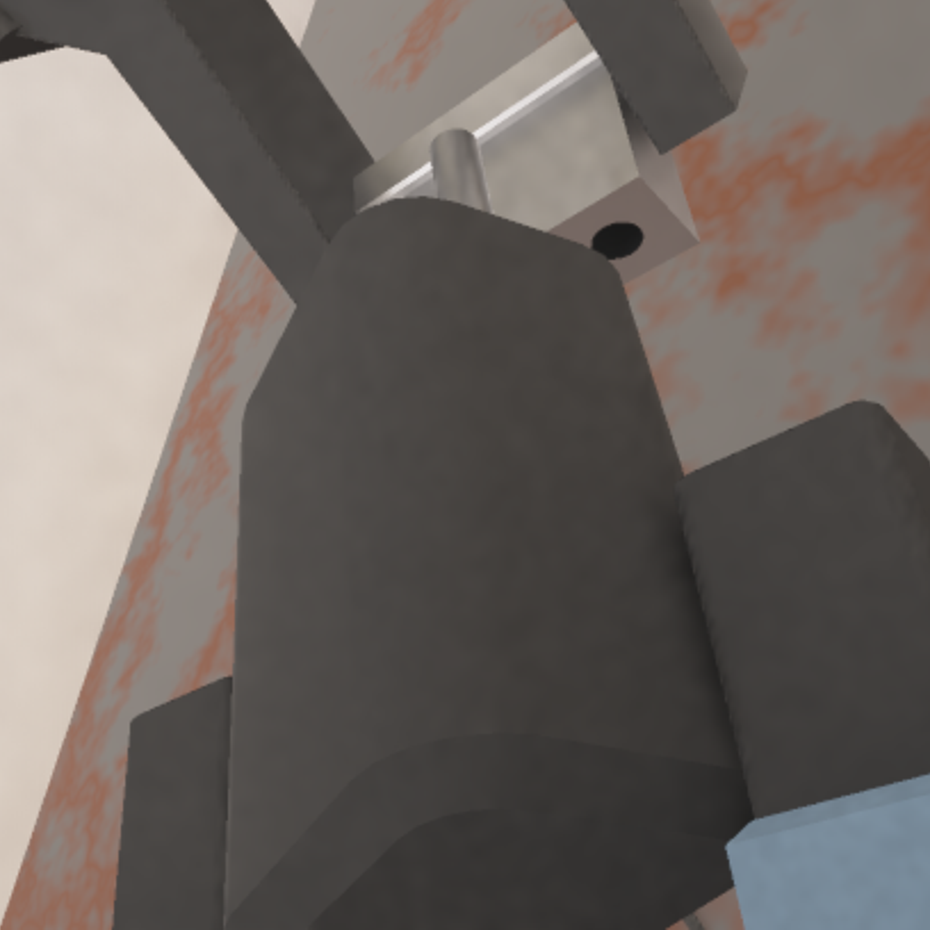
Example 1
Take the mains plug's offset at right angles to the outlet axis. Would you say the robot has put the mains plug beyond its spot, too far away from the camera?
No
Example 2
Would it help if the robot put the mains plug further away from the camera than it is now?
Yes
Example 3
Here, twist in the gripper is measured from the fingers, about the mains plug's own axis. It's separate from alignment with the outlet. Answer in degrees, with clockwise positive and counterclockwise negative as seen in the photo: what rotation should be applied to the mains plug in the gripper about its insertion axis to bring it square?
+25°
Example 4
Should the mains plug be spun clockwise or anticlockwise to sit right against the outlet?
clockwise
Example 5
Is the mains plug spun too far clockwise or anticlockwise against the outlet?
anticlockwise
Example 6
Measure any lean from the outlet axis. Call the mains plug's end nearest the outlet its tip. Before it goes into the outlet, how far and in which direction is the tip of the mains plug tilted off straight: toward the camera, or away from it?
6° away from the camera
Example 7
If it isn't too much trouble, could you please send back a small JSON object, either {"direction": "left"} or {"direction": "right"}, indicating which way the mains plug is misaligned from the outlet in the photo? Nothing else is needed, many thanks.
{"direction": "left"}
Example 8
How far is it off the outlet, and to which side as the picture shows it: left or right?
11 mm to the left
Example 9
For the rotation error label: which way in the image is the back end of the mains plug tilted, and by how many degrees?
Right, 2°
